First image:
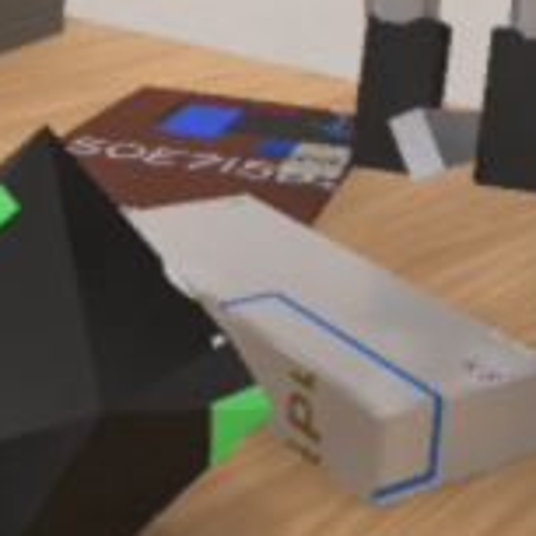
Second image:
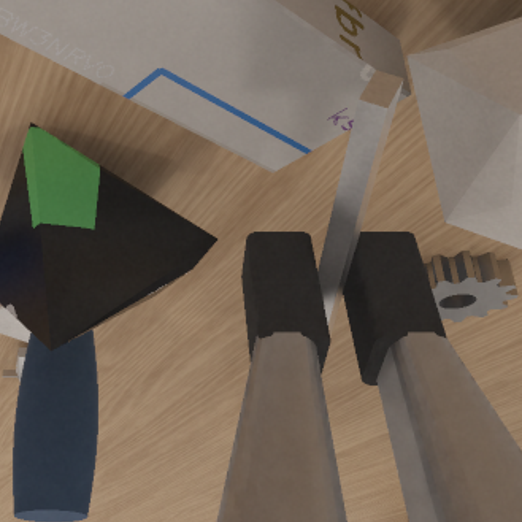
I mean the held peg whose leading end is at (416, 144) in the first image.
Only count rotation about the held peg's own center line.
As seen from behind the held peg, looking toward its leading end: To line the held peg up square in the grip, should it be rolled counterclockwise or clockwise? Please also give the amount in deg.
29° counterclockwise

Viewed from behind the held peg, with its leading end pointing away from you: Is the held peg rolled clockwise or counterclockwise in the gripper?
clockwise

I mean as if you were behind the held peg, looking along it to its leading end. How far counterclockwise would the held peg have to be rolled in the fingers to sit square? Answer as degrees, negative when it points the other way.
29

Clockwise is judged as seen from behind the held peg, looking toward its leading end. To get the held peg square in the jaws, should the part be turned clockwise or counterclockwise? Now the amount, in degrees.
29° counterclockwise

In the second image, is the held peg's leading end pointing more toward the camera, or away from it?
away
